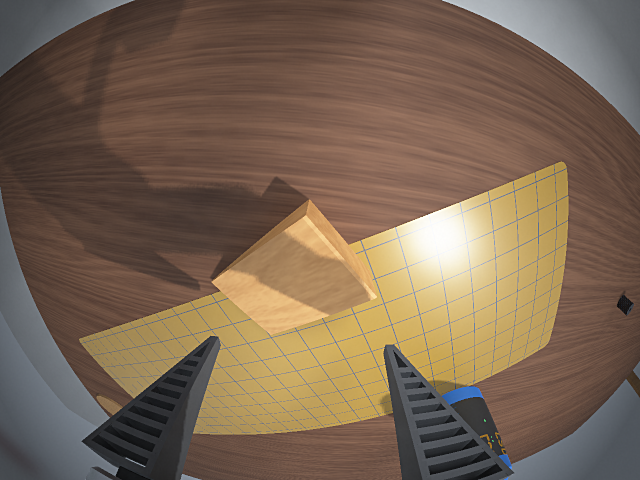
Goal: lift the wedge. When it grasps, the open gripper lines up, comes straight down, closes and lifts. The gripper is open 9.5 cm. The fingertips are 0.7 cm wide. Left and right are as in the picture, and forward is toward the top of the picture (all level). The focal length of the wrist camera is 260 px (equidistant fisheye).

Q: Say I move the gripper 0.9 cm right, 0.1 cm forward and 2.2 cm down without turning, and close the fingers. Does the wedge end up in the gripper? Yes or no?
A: No

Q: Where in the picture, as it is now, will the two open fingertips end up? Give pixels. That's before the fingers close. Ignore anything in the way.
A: (242, 317) and (392, 322)
